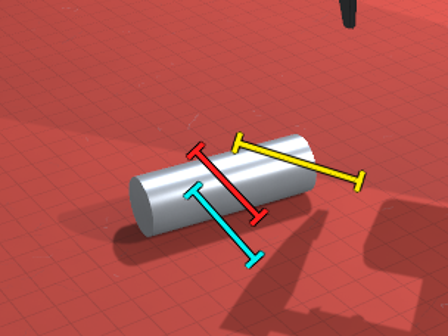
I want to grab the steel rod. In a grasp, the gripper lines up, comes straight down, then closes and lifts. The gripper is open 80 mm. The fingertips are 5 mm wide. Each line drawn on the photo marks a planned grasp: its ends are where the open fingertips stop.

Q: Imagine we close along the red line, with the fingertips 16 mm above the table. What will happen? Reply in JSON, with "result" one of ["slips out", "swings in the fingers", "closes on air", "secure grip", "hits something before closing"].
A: {"result": "secure grip"}
